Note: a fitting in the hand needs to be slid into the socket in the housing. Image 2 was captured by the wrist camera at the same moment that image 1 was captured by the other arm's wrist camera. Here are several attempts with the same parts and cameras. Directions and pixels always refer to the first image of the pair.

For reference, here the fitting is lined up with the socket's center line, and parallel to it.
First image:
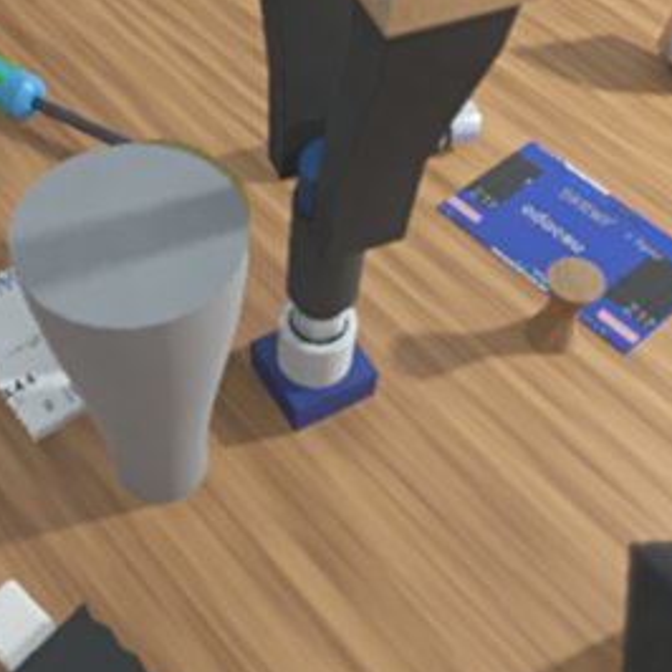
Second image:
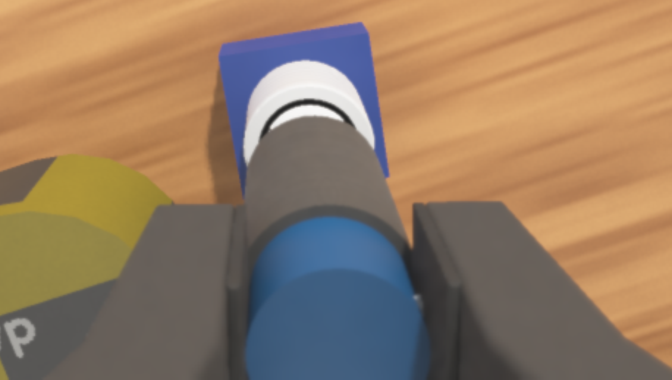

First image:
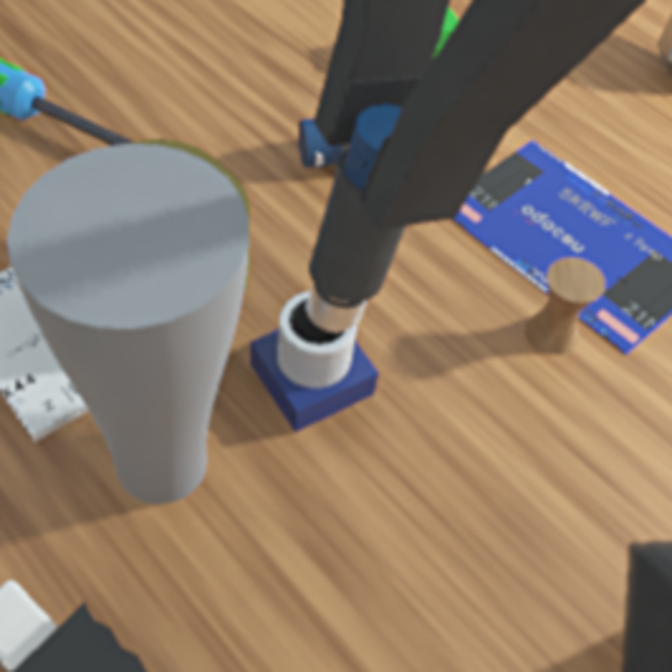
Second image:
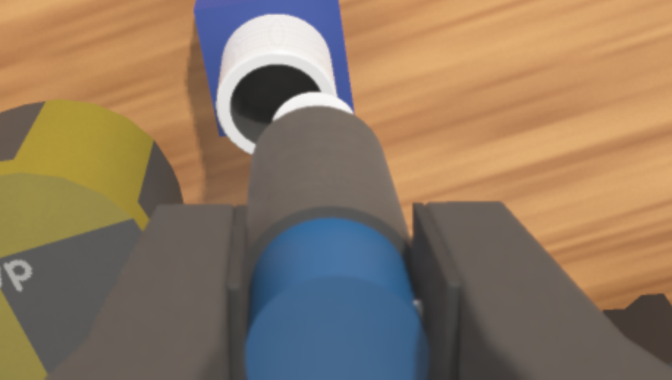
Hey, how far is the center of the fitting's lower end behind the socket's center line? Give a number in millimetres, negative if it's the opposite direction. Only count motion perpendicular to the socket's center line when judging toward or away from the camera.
-5
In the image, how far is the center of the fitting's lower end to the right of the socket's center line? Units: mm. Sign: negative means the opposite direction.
4
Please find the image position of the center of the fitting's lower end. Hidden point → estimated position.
(333, 311)
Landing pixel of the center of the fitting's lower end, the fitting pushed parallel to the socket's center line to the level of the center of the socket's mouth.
(329, 336)
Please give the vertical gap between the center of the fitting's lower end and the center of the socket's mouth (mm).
13
